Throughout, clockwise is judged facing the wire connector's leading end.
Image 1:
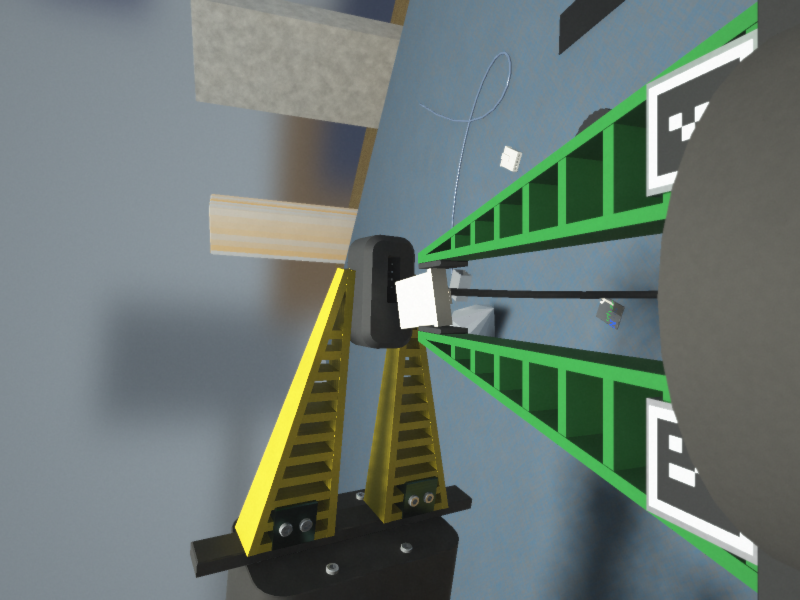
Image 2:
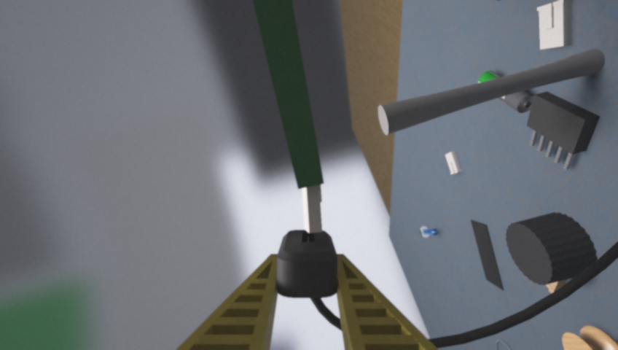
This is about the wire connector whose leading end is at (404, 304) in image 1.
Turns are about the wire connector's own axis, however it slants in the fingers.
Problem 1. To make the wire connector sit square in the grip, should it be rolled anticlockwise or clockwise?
anticlockwise
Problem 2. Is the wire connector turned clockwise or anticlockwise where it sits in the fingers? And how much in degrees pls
clockwise, 4°
